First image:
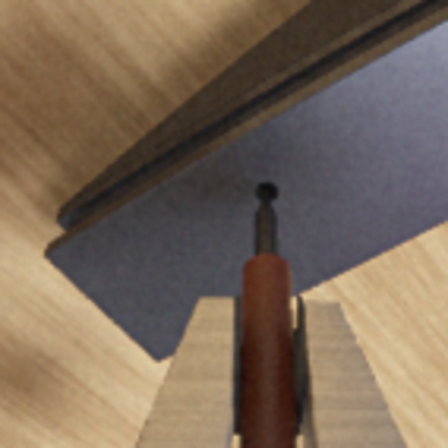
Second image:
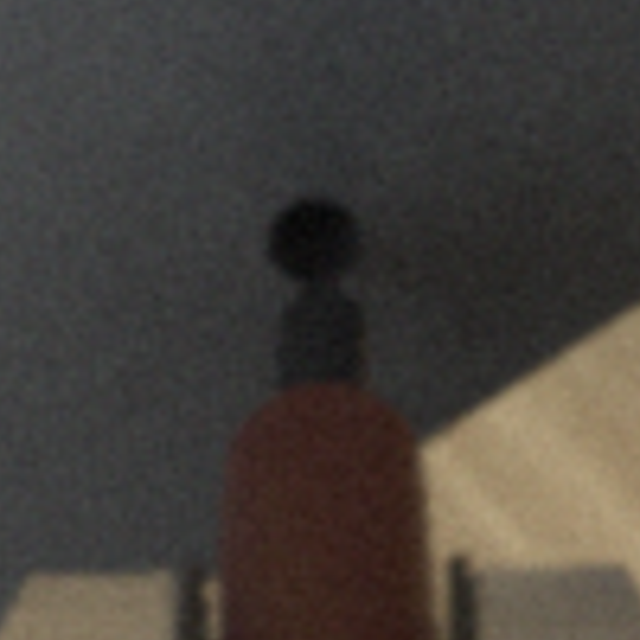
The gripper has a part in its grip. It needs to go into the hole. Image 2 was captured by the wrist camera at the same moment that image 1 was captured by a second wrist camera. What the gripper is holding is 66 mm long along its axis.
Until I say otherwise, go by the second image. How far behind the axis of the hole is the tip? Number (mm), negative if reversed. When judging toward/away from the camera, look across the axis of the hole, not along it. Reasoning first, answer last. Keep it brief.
The second image: tip at (321, 274), hole at (314, 241)
The first image: tip at (265, 195), hole at (266, 192)
Let g be the gap along the axis, d the offset away from the second image's camera, and s the offset to the right in the second image
s ≈ 0.4 mm
In the second image it looks 1.8 mm out along the axis: 0.48 g + 0.88 d = 1.8
In the first image it looks 0.7 mm out along the axis: 0.55 g - 0.83 d - 0.06 s = 0.7
Solving: g = 2.4 mm, d = 0.7 mm
So: 0.7
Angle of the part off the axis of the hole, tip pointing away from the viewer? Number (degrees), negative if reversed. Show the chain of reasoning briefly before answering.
Tip at (321, 274)
30 mm back along its center line: (326, 561)
If it were straight, that would be at (324, 625)
The difference has a component of 60.9 px toward the viewer
At about 20.04 px/mm, that's 60.9 / 20.04 = 3.0 mm
Its rear end leans asin(3.0 / 30) = 6° that way, so its tip points away from the viewer
So: 6
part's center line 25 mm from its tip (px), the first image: (266, 280)
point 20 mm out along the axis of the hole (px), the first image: (268, 249)
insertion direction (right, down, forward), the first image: [0.01, -0.62, 0.79]
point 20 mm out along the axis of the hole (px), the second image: (315, 446)
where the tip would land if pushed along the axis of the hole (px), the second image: (320, 253)
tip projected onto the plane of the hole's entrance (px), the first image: (265, 189)
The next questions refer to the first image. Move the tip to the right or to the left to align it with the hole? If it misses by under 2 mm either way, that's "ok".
ok
